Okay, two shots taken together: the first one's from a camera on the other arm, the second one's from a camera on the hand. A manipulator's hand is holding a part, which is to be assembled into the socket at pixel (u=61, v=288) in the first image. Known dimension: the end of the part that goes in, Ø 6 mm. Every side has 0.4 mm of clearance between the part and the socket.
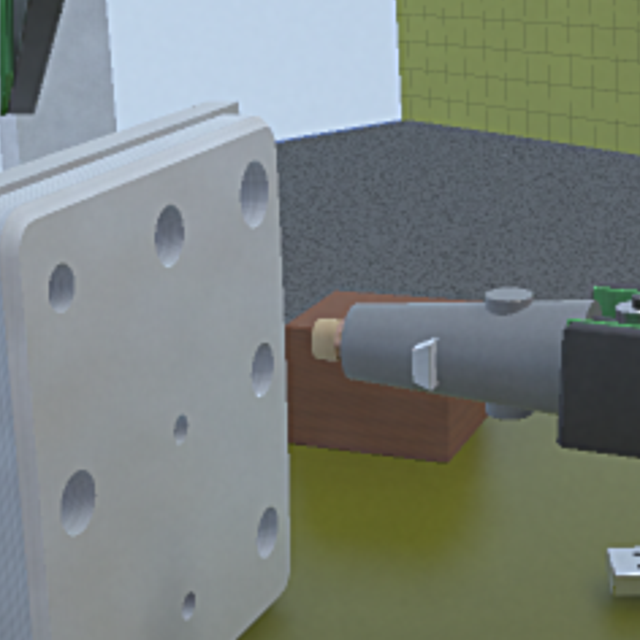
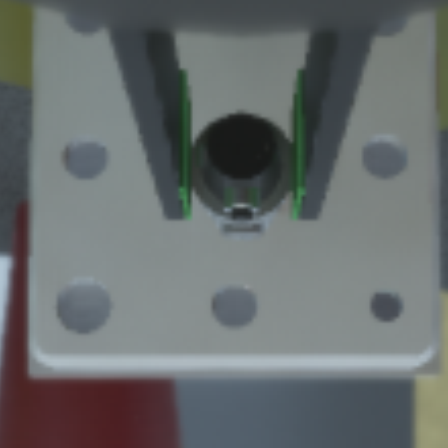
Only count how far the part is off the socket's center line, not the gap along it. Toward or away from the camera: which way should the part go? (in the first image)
Toward the camera
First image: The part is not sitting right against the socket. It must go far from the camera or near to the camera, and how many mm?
Near to the camera, by 32.3 mm.
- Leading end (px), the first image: [318, 338]
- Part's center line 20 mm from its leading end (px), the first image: [448, 348]
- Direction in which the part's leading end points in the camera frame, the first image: [-0.80, -0.05, 0.60]
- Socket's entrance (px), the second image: [386, 305]
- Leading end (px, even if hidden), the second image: [243, 217]
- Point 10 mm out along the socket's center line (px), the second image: [392, 299]
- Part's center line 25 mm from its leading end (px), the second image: [242, 188]
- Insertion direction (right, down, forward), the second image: [0.01, 0.09, 1.00]
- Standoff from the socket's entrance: 24.9 mm
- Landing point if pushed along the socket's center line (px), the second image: [244, 240]
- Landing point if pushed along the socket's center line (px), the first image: [169, 325]
